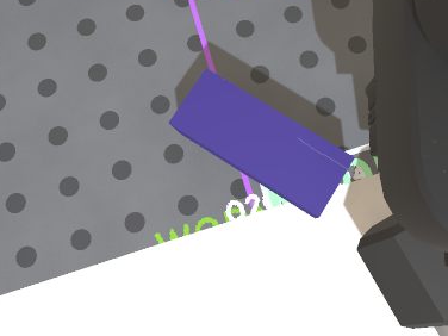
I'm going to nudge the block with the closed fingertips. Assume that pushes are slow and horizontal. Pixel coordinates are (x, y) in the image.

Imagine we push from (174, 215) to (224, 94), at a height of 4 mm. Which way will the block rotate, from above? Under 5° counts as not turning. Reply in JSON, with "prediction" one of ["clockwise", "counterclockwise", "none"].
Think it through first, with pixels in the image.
In the image, it goes mostly up.
The center of mass is at (261, 144).
The push's line passes left of the center of mass.
Pushing up, left of the center of mass, turns it clockwise.
Answer: {"prediction": "clockwise"}
